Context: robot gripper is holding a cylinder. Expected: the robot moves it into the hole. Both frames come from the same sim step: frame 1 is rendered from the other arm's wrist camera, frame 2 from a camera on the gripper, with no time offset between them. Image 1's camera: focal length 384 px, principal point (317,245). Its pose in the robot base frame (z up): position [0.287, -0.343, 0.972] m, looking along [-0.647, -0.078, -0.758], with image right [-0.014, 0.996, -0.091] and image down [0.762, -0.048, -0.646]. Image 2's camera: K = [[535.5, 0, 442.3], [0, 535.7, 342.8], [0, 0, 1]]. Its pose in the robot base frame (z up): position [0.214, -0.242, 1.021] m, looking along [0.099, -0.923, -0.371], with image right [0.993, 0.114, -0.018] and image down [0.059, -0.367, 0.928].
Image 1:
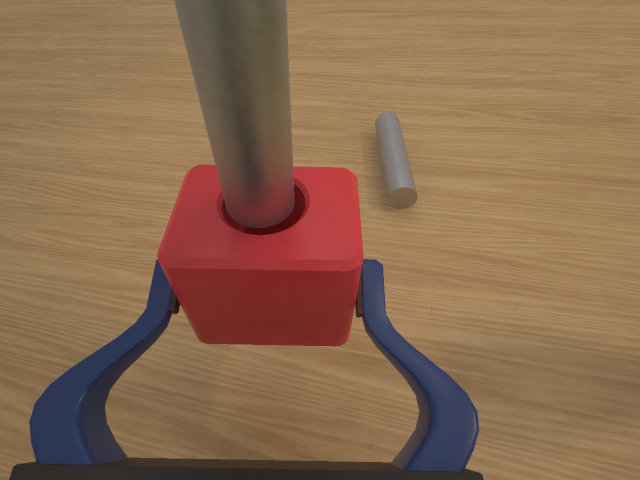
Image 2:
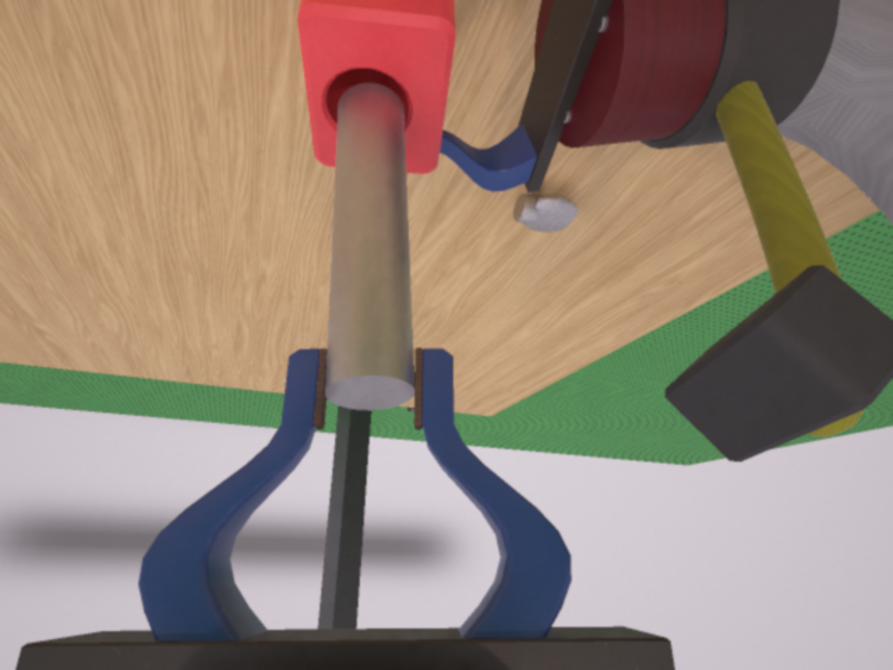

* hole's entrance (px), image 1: (263,200)
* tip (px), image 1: (260,201)
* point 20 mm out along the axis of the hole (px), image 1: (256,143)
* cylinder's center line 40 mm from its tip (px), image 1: (241,69)
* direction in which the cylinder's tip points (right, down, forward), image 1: [-0.02, 0.60, 0.80]
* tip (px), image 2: (371,112)
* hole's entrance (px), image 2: (367,108)
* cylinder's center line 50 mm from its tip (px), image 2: (371,244)
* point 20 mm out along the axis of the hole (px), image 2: (363,156)
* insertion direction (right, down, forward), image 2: [-0.01, -0.89, 0.47]
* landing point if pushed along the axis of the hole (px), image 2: (371,110)
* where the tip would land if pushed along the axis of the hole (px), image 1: (260,203)
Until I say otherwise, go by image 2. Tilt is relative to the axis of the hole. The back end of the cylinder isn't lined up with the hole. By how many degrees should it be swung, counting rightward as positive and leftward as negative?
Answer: -3°
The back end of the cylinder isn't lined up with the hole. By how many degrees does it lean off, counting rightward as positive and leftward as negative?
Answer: +3°
